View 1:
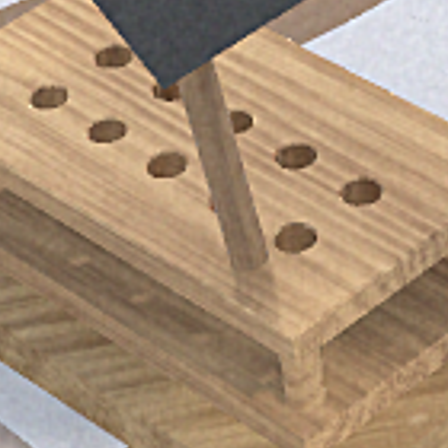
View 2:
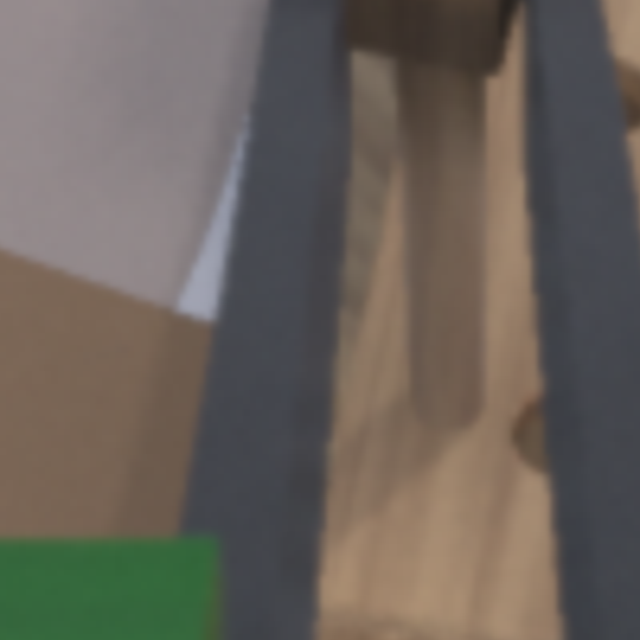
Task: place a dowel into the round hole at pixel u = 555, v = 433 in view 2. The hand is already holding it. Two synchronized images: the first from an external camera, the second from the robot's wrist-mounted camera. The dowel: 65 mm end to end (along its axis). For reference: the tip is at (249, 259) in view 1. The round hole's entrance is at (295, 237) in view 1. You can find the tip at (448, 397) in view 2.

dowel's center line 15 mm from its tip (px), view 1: (221, 163)
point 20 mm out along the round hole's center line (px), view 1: (279, 113)
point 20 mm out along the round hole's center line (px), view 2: (568, 315)
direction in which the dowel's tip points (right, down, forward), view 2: [0.02, 0.62, 0.78]
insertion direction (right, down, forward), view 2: [0.01, 0.50, 0.87]
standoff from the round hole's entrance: 0.5 mm
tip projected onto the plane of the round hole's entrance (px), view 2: (448, 400)
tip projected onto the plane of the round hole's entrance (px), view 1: (250, 262)
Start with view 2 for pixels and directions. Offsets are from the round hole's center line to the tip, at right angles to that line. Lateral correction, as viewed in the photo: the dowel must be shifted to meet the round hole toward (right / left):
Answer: Right
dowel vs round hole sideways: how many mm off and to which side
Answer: 6.9 mm, left
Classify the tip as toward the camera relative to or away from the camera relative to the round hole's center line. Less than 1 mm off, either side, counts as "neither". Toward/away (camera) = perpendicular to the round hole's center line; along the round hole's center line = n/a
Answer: away
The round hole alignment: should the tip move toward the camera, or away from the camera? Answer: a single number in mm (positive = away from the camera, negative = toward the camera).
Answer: -1.7
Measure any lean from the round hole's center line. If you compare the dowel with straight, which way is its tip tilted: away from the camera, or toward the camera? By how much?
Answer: Toward the camera, 9 degrees
